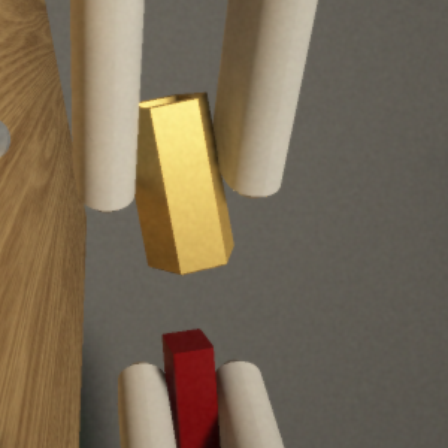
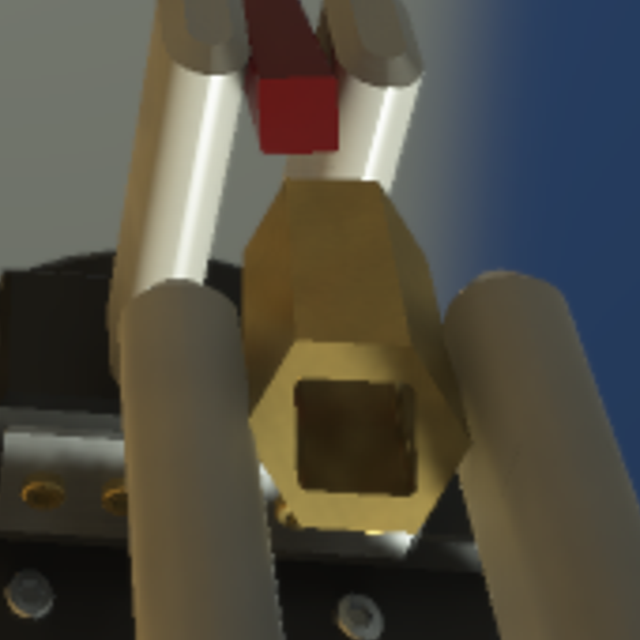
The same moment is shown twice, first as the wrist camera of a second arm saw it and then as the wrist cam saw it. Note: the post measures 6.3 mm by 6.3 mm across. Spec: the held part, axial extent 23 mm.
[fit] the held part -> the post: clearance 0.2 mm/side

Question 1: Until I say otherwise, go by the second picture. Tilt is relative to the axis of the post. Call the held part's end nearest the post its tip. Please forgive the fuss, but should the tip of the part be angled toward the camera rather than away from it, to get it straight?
Yes

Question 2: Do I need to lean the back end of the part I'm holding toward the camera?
No.

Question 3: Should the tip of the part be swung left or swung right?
It should be swung left.

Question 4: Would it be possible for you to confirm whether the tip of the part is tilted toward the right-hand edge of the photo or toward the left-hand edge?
It is tilted toward the right-hand edge.

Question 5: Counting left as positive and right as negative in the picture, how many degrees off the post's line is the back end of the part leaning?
6°

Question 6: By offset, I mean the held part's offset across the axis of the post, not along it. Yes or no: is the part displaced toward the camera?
No
